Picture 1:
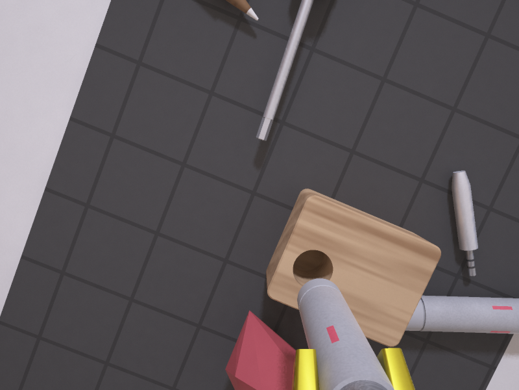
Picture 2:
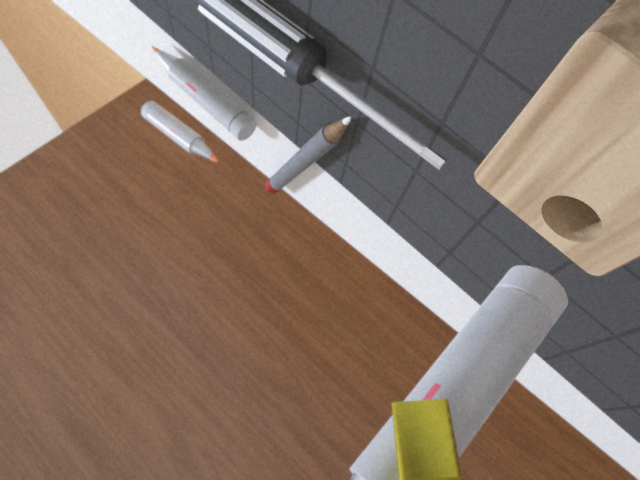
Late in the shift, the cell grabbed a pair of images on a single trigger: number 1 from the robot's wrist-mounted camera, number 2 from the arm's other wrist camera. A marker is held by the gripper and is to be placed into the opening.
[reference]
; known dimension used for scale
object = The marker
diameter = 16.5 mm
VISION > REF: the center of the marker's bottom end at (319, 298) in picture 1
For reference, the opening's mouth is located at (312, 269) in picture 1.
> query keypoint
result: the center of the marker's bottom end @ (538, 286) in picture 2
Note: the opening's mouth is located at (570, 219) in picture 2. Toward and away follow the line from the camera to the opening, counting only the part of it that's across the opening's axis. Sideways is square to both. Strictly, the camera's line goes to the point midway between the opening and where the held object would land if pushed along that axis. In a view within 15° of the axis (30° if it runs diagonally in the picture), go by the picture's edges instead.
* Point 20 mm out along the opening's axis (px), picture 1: (319, 284)
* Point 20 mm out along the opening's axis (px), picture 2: (533, 265)
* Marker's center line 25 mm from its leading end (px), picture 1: (330, 328)
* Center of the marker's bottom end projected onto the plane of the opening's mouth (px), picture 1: (311, 278)
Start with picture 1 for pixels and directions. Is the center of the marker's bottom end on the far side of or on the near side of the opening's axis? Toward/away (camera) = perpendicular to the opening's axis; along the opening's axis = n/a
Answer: Far side
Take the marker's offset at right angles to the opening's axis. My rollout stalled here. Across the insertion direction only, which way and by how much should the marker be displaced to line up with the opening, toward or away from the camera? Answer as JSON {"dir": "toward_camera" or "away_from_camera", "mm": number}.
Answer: {"dir": "toward_camera", "mm": 3.4}
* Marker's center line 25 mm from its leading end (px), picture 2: (486, 355)
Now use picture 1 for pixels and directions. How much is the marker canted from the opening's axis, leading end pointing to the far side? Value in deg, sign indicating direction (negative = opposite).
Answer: -1
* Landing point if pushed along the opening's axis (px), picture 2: (583, 227)
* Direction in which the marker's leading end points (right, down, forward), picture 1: [0.00, -0.13, 0.99]
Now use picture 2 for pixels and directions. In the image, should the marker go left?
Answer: Yes
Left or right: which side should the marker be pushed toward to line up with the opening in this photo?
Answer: left
